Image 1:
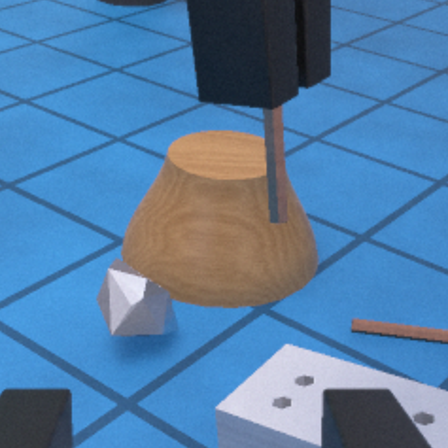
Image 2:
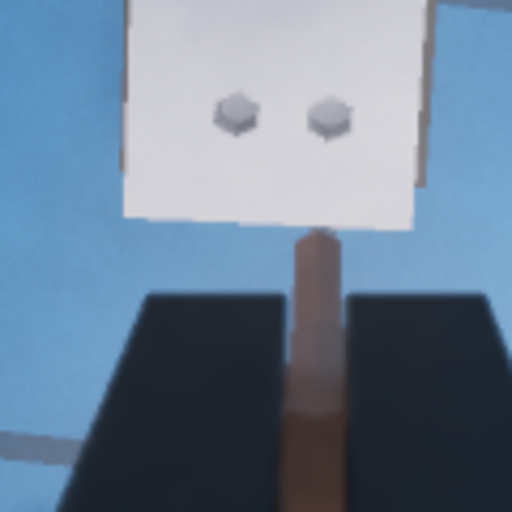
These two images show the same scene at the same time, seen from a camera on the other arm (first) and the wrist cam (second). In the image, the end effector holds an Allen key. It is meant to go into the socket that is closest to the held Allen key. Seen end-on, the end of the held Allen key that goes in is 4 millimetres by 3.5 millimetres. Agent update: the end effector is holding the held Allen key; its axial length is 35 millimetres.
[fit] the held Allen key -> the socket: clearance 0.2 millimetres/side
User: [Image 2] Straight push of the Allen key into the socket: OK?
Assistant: Not yet. Turn the Allen key 2.8° clockwise, as seen from its rear end. Move the Allen key 1.0 mm right and 1.0 mm away from the camera. Then guide it straight in.
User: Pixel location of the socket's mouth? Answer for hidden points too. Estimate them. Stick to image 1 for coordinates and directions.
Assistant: (282, 402)
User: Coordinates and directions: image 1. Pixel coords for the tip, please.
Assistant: (278, 220)
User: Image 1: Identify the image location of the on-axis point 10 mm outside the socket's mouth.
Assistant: (279, 361)
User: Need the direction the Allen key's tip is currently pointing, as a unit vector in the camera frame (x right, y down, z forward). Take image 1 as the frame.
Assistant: [0.09, 0.90, 0.43]
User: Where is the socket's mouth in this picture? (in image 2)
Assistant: (330, 119)
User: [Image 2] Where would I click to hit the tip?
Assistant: (318, 252)
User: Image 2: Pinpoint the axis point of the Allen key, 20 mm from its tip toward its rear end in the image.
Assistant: (316, 353)
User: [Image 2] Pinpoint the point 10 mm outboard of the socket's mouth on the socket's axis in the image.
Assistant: (330, 148)
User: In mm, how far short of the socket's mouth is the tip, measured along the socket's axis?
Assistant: 41.8 mm
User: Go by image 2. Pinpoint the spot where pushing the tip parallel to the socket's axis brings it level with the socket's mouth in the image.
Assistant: (319, 109)
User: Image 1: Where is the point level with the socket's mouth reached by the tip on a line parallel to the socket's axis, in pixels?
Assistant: (288, 400)
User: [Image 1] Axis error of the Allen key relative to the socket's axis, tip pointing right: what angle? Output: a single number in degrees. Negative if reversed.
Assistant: 0.0
